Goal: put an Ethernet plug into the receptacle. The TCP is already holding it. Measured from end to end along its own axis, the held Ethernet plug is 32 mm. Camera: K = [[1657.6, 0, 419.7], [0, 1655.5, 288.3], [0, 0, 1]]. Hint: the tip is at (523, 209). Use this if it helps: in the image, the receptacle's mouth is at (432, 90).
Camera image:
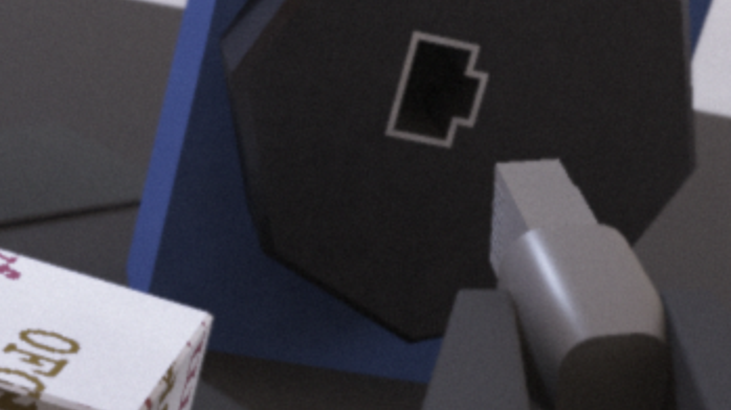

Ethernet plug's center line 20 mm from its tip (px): (575, 312)
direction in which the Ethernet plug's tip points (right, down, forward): [-0.19, -0.53, 0.83]
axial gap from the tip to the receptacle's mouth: 42 mm
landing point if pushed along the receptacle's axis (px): (433, 89)

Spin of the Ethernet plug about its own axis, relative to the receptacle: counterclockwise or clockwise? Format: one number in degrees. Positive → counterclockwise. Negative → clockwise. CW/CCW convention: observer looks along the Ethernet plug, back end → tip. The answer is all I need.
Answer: 16

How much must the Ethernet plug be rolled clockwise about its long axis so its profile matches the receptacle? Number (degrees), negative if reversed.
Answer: 16

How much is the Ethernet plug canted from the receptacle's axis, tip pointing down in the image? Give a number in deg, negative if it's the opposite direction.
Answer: -8

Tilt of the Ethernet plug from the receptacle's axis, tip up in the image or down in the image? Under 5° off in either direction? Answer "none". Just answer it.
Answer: up
